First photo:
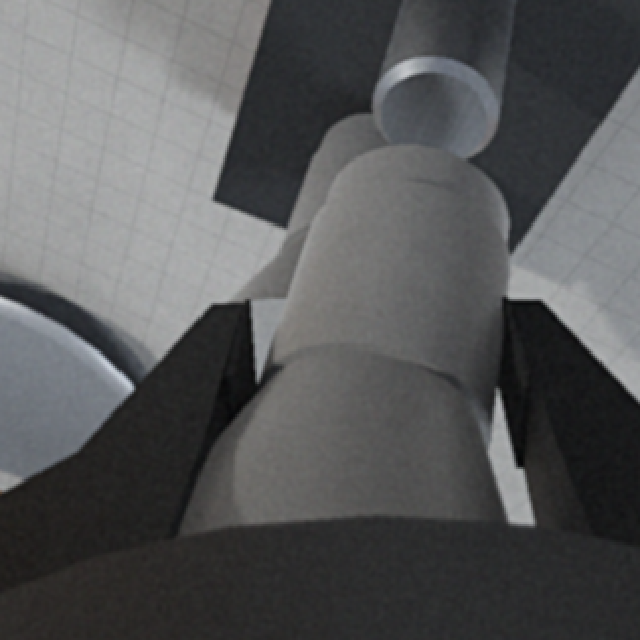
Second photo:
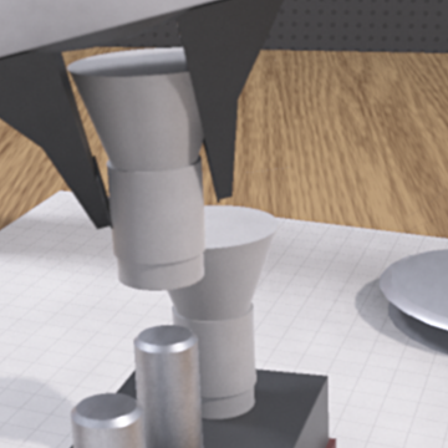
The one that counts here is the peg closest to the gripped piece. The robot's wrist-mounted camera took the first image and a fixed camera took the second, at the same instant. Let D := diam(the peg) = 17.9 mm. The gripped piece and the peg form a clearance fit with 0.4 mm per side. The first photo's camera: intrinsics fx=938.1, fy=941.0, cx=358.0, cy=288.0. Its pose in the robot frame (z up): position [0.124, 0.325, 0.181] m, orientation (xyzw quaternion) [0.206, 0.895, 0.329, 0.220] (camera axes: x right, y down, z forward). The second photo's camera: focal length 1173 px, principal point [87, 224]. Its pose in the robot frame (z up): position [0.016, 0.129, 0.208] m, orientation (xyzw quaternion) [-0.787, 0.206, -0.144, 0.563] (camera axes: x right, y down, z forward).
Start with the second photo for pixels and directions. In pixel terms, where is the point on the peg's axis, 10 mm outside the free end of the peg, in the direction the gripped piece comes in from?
[163, 301]
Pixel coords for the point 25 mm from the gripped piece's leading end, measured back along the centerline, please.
[155, 189]
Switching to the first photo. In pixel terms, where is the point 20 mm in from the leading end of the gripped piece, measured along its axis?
[391, 331]
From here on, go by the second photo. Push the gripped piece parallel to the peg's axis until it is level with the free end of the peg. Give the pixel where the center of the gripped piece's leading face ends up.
[164, 329]
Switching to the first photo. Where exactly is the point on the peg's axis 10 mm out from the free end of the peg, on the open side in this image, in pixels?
[423, 163]
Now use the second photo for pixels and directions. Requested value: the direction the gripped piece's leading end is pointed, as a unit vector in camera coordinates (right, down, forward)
[0.07, 0.95, 0.29]
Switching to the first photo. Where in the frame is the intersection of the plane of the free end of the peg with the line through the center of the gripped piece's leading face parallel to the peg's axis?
[433, 144]
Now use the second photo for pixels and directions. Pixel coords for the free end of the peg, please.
[165, 335]
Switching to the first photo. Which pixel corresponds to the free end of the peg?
[433, 118]
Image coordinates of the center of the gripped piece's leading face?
[417, 217]
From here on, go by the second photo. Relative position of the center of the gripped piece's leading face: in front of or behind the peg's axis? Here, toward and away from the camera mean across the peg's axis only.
behind
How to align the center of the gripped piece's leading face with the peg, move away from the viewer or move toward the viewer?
toward
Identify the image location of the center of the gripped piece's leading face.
[160, 276]
